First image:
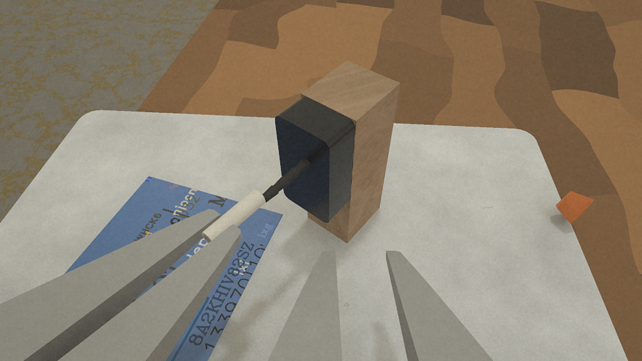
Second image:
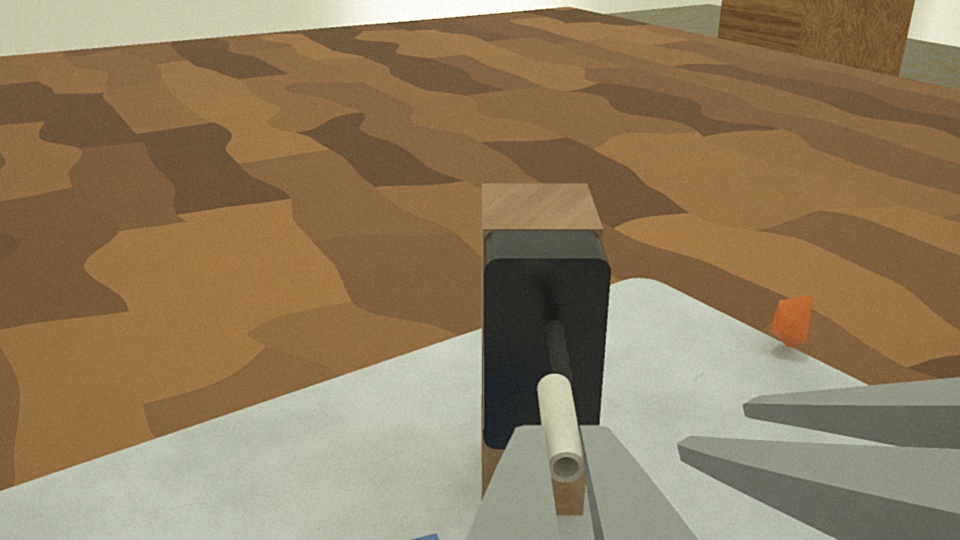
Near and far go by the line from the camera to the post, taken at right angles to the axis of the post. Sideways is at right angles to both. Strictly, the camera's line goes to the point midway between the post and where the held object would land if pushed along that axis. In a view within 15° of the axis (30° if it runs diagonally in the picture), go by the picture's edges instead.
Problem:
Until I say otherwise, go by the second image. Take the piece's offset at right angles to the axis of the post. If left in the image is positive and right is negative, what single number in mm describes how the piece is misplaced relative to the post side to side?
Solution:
+2.4 mm

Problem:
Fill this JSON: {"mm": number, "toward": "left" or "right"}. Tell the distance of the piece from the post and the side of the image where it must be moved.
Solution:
{"mm": 2.4, "toward": "right"}

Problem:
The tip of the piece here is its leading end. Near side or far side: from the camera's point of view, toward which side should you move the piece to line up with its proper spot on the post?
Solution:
Far side
